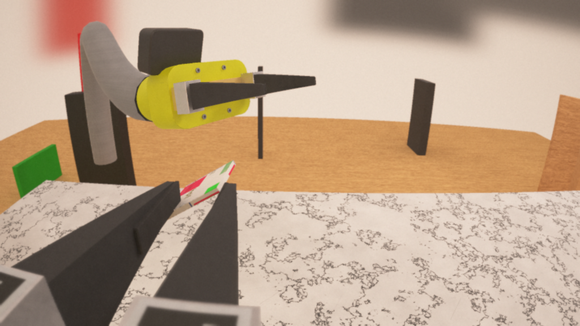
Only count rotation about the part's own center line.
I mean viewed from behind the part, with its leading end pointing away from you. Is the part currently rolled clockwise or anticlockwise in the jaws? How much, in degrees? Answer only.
30° anticlockwise
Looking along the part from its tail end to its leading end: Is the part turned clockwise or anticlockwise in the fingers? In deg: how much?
30° anticlockwise
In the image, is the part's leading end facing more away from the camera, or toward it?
away
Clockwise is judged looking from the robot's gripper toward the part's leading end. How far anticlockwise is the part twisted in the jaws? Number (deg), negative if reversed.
30
